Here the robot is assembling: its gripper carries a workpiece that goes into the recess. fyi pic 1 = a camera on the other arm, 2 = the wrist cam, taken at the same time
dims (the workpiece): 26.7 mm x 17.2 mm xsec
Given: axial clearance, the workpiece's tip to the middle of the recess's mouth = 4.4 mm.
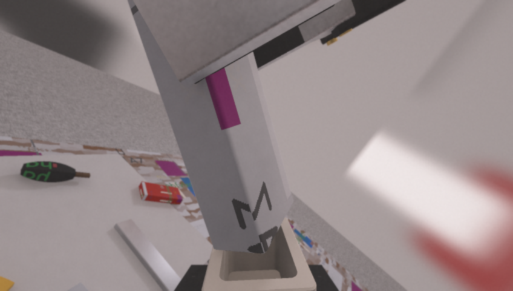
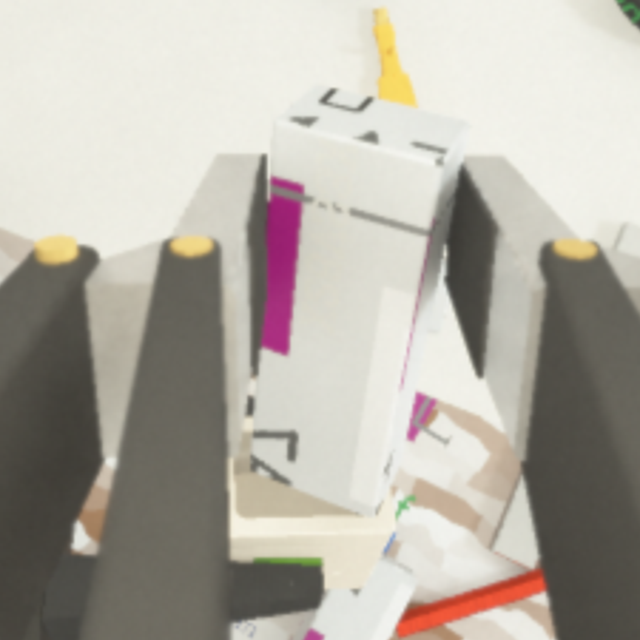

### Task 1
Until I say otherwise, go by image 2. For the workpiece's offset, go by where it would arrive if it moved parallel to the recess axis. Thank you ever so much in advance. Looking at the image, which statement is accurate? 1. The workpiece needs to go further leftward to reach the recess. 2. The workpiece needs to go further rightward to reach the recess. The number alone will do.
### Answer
1
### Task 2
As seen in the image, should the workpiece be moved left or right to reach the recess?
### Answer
Left
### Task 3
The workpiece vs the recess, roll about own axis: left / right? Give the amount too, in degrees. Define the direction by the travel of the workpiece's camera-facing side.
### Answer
30° left
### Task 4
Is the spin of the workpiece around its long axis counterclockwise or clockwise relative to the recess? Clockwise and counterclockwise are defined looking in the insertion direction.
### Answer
Clockwise
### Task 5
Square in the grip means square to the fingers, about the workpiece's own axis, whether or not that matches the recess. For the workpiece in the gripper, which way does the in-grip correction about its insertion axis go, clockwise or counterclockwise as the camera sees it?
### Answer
counterclockwise
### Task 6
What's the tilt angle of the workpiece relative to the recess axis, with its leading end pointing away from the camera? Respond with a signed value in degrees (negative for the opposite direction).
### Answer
-14
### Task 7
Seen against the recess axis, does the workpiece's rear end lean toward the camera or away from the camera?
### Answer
Away
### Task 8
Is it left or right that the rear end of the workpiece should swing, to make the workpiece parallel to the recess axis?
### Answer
Right
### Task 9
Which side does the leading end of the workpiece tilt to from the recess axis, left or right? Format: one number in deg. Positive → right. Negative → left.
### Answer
7
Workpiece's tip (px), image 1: (258,223)
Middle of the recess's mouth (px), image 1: (255,243)
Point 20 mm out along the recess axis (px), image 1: (255,179)
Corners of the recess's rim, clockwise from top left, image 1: (228,221), (279,220), (299,277), (218,281)
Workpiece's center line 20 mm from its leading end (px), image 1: (240,165)
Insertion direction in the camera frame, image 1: [0.00, 0.99, 0.11]
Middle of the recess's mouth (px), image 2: (303,472)
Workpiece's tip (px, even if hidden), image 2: (326,466)
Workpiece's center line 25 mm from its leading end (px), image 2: (339,372)
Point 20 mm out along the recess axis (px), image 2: (318,423)
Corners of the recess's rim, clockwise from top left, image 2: (232,431), (365,429), (378,515), (235,518)
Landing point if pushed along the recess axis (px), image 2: (323,476)
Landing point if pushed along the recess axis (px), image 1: (258,236)
